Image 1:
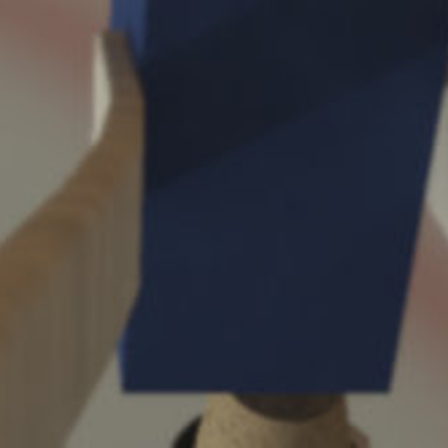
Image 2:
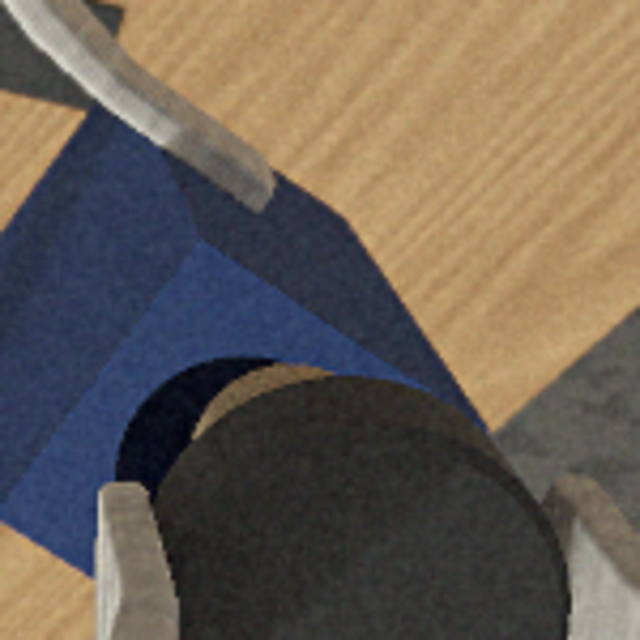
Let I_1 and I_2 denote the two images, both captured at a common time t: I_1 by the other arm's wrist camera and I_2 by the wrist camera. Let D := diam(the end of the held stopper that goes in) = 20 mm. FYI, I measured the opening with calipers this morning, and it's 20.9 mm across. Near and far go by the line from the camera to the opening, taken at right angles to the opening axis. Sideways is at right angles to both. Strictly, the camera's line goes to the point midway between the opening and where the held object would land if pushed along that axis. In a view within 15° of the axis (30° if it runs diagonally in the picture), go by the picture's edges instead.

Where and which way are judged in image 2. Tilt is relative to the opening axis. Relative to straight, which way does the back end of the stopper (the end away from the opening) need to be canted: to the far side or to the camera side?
Far side
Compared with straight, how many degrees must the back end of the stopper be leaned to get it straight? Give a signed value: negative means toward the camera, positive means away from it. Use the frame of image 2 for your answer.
+2°
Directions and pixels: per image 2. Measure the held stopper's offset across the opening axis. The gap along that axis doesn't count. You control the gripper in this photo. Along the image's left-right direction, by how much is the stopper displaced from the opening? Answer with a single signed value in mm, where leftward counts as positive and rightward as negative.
-4.3 mm
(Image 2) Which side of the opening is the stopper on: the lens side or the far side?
the lens side
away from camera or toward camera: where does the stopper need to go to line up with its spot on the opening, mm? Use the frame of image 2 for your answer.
away from camera, 5.0 mm
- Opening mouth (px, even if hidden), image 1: (235,294)
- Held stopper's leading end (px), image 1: (281,372)
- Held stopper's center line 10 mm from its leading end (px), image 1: (276,429)
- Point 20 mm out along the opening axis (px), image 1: (223,408)
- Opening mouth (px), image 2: (237,469)
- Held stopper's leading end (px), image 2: (287,454)
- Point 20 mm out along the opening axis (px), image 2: (278,576)
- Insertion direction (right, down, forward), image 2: [-0.03, -0.28, 0.96]
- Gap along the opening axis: 11.2 mm
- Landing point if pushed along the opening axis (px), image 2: (263,401)
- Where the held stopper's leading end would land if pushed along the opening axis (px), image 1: (290,306)
